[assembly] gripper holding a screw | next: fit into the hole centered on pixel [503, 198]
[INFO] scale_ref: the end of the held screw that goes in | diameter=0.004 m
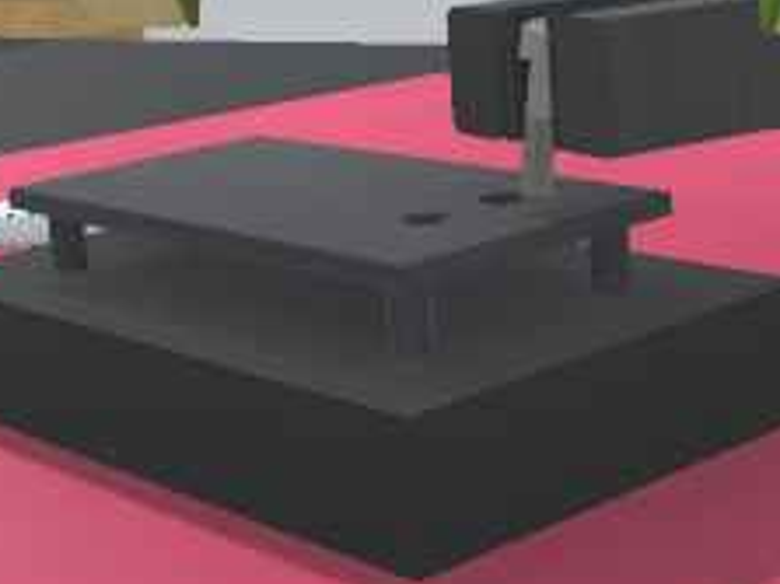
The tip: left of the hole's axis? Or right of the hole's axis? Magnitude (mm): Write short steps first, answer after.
Tip at (534, 191), hole at (503, 198)
Gap along the axis ≈ 2.1 mm
Pushed straight in, it lands at (535, 208)
Its miss has a component of 31.7 px right
Scale that way ≈ 8.4 px/mm
Offset = 31.7 / 8.4 = 3.8 mm
Answer: 3.8 mm right
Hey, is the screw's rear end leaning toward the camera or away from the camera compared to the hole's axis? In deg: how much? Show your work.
If it were straight, the screw would be seen about 78° from end-on
It's seen about 69° from end-on
Its rear end leans 78 - 69 = 9° toward the camera, so its tip points away from the camera
Answer: 9 degrees toward
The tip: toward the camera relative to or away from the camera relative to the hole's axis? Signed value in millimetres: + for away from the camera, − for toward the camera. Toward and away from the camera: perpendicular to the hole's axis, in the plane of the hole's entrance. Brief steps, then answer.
Tip at (534, 191), hole at (503, 198)
Gap along the axis ≈ 2.1 mm
Pushed straight in, it lands at (535, 208)
Its miss has a component of 12.1 px toward the camera
Scale that way ≈ 1.77 px/mm
Offset = 12.1 / 1.77 = 6.8 mm
Answer: -6.8
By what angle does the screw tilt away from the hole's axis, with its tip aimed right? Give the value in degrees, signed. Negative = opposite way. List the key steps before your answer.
Tip at (534, 191)
10 mm back along its center line: (543, 111)
If it were straight, that would be at (529, 107)
The difference has a component of 13.0 px right
At about 8.62 px/mm, that's 13.0 / 8.62 = 1.5 mm
Its rear end leans asin(1.5 / 10) = 9° that way, so its tip points left
Answer: -9
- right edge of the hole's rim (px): (524, 197)
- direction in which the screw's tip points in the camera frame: [-0.06, 0.96, 0.28]
